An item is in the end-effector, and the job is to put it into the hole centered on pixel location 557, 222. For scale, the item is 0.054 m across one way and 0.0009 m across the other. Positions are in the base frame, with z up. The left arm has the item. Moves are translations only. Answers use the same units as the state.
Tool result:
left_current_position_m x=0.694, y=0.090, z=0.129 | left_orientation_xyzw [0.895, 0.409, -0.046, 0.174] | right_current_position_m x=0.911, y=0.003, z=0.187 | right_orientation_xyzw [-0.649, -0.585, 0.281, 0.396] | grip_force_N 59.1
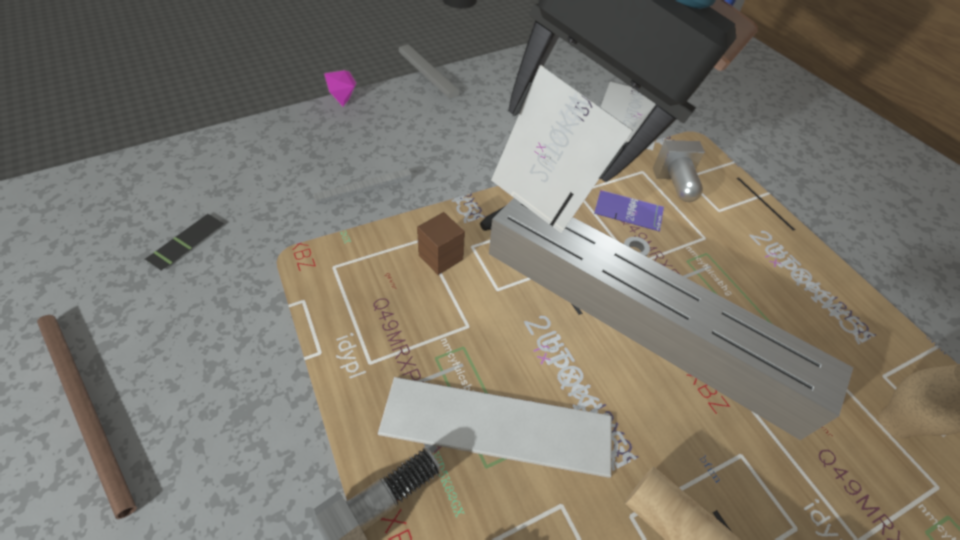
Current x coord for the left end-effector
0.694 m

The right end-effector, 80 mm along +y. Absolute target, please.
x=0.911, y=0.083, z=0.187

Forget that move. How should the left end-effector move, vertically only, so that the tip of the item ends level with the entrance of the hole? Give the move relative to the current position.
x=0.000, y=0.000, z=-0.017
